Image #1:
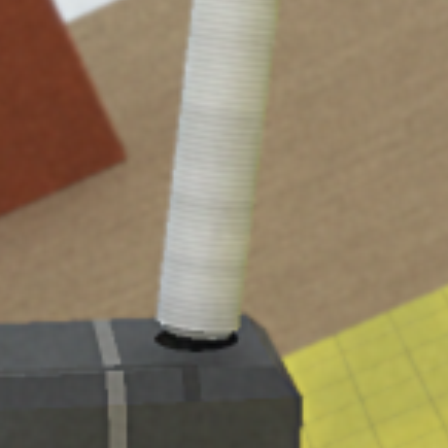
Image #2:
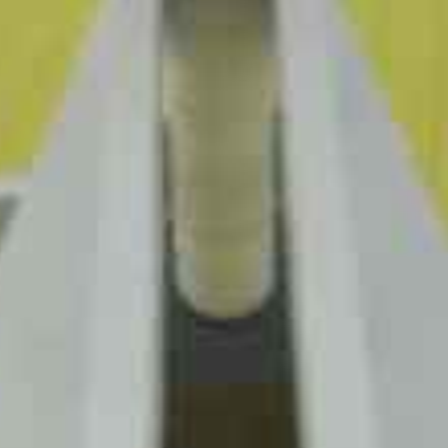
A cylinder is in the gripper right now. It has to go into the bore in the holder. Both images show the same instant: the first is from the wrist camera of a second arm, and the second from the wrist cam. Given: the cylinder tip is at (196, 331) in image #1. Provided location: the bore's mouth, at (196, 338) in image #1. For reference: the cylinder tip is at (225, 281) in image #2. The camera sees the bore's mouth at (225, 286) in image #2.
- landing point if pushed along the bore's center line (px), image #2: (226, 286)
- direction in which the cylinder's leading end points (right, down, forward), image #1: [-0.12, 0.97, 0.22]
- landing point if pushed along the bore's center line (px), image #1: (196, 338)
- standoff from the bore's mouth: 0.6 mm
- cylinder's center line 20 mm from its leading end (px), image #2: (221, 133)
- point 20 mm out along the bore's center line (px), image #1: (195, 121)
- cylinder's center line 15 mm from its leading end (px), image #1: (216, 168)
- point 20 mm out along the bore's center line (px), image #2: (196, 112)

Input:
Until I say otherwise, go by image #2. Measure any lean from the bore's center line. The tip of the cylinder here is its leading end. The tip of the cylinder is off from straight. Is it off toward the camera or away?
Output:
away

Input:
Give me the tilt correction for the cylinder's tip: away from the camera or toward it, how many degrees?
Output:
Toward the camera, 8°

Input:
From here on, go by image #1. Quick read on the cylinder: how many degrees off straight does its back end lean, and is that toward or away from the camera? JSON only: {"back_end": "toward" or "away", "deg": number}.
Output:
{"back_end": "away", "deg": 6}
